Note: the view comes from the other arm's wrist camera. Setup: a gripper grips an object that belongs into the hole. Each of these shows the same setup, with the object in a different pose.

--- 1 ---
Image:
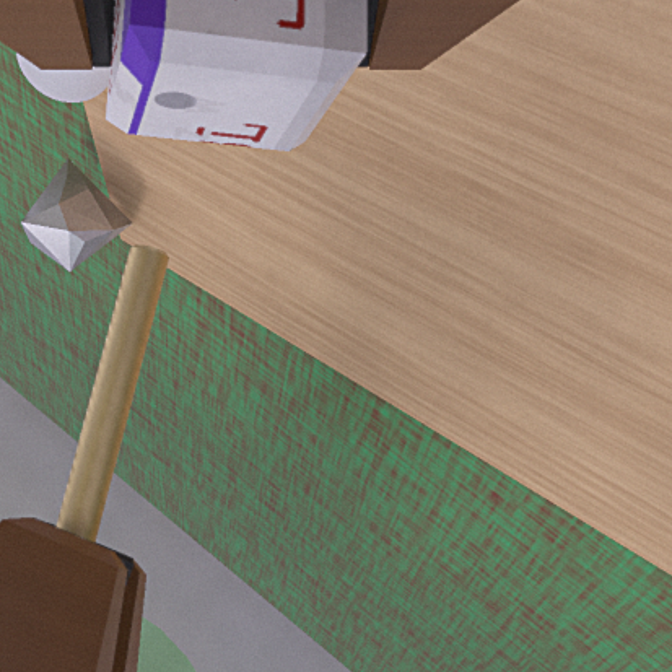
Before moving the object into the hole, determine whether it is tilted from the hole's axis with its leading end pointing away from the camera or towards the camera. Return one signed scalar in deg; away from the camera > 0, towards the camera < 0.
-6

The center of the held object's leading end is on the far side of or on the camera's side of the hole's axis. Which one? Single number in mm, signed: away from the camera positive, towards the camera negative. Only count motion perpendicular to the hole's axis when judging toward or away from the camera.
0
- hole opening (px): [175, 100]
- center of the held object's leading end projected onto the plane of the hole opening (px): [160, 100]
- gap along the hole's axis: 16 mm

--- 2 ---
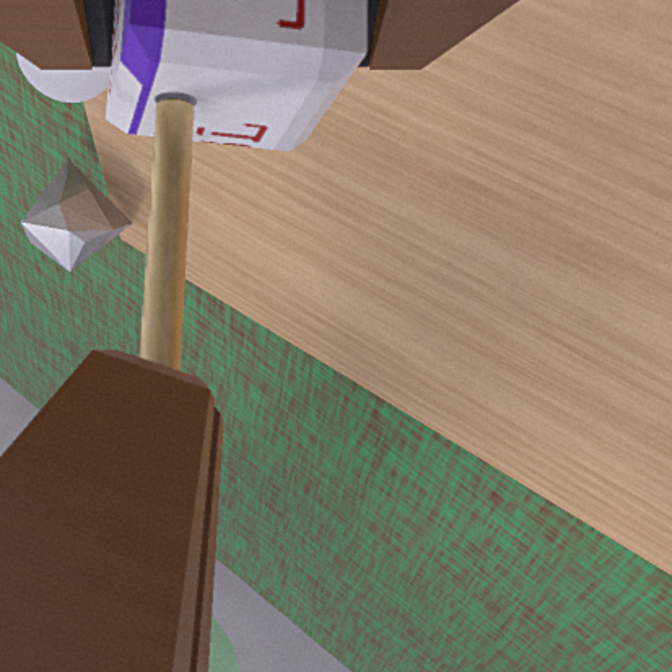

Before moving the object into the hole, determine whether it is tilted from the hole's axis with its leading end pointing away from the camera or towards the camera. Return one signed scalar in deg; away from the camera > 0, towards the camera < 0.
0

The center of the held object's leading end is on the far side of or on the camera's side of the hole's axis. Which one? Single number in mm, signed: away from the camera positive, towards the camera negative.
0
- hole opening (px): [175, 100]
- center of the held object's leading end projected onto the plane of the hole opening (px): [175, 100]
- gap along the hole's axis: 0 mm

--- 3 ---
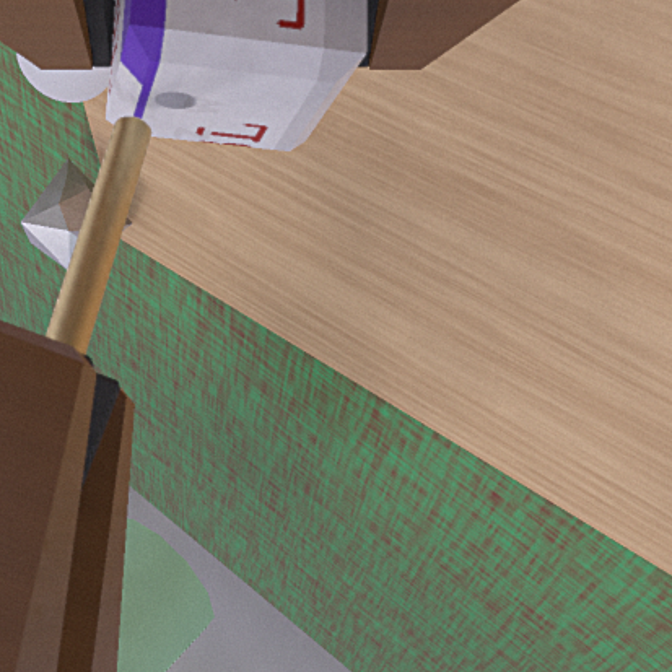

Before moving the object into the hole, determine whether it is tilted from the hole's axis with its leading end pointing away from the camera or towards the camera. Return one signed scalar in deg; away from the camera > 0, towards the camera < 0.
18

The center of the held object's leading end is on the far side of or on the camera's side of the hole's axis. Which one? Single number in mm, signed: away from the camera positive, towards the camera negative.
3
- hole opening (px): [175, 100]
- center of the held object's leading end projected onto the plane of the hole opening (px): [135, 107]
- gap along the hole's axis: 2 mm

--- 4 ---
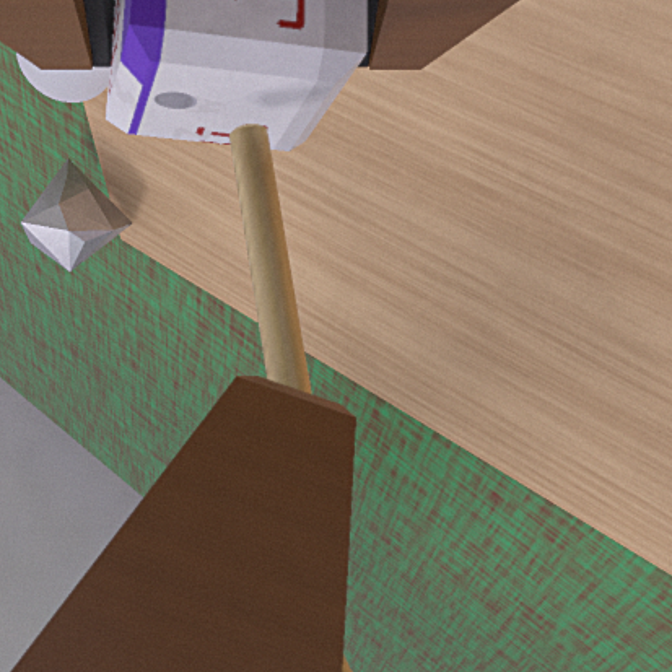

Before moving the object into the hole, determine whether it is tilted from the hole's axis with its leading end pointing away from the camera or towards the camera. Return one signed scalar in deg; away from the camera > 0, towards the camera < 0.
0
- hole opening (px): [175, 100]
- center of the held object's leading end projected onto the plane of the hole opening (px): [248, 104]
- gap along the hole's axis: 3 mm

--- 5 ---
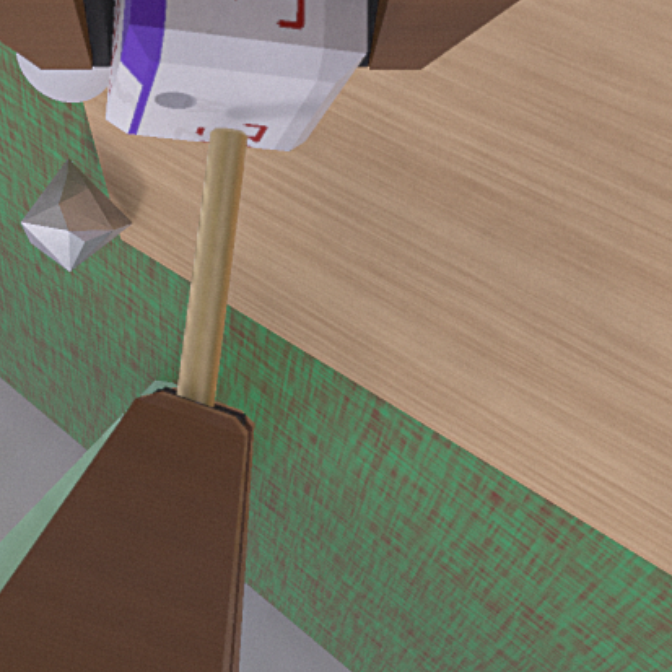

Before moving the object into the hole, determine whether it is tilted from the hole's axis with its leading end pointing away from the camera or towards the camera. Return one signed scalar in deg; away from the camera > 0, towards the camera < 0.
-13

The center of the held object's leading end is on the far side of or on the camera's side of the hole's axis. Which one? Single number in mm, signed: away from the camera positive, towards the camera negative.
3
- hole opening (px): [175, 100]
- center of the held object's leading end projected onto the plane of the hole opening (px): [230, 115]
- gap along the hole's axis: 2 mm

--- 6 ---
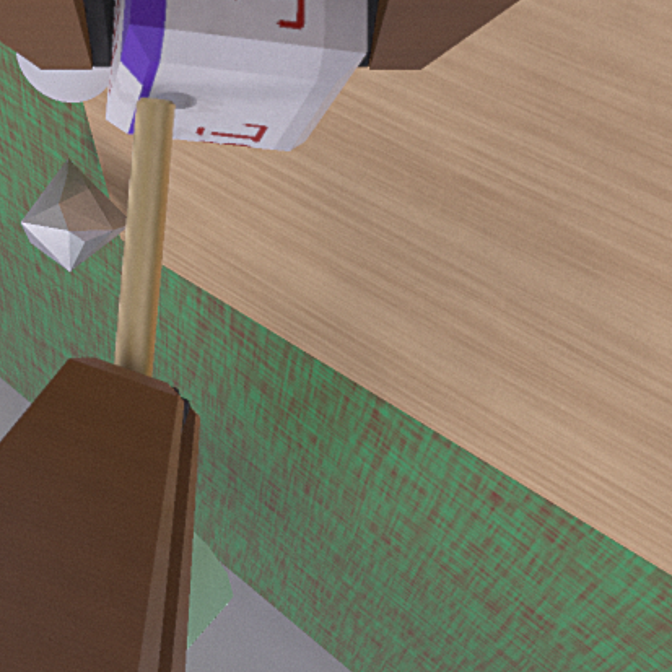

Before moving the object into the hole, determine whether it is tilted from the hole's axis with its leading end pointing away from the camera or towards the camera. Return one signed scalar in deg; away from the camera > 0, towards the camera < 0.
-20

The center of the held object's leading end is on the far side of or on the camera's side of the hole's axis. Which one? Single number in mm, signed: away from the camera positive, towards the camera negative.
-2
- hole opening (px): [175, 100]
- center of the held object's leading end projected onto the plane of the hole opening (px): [156, 93]
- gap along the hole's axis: 1 mm

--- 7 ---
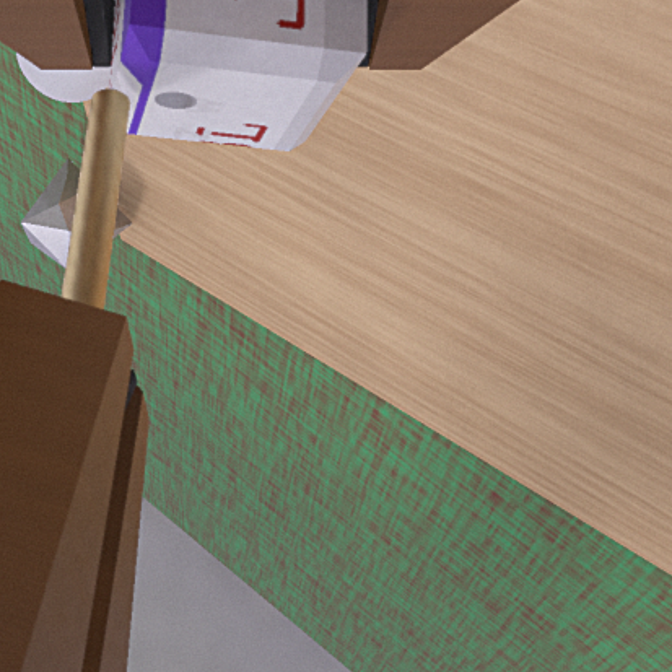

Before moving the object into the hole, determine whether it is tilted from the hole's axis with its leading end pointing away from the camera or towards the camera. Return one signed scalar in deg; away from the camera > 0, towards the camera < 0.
17

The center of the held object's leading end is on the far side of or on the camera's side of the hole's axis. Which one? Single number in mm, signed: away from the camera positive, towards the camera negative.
-1
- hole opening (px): [175, 100]
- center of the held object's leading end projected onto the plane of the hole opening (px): [111, 93]
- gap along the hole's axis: 1 mm

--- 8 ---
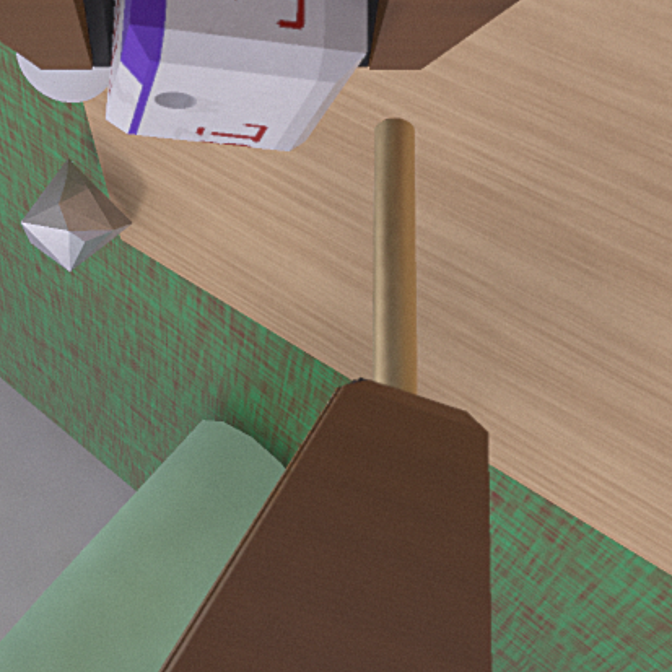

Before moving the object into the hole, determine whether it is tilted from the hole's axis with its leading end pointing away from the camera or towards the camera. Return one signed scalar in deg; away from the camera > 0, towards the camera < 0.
11

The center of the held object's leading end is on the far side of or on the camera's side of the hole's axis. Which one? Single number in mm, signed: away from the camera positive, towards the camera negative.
-2
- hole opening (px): [175, 100]
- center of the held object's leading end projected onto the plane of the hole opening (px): [394, 98]
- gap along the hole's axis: 3 mm
